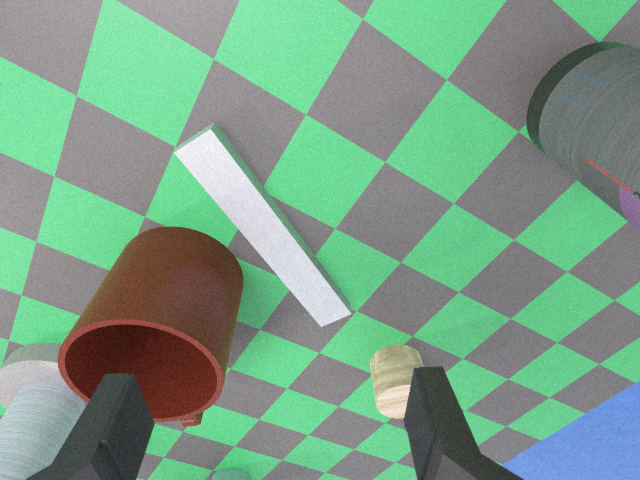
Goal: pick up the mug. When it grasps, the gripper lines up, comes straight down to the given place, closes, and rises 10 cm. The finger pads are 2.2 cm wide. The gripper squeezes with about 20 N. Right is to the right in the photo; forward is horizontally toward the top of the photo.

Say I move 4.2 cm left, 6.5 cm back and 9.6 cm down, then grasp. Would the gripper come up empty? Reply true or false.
false
